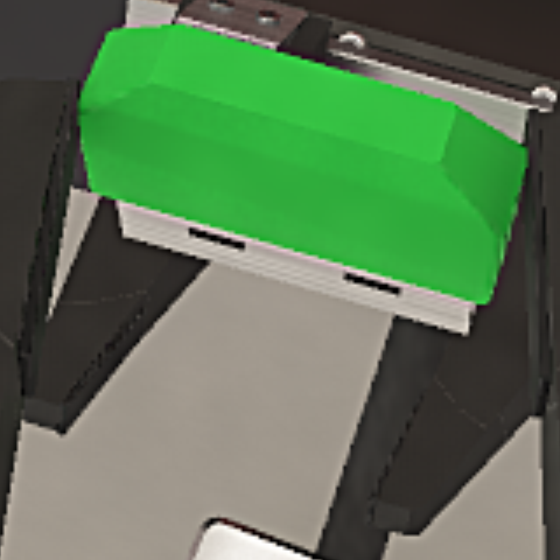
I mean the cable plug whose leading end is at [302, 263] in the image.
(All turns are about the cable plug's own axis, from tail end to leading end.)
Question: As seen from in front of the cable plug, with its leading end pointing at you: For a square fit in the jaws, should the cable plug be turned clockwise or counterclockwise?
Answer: Clockwise
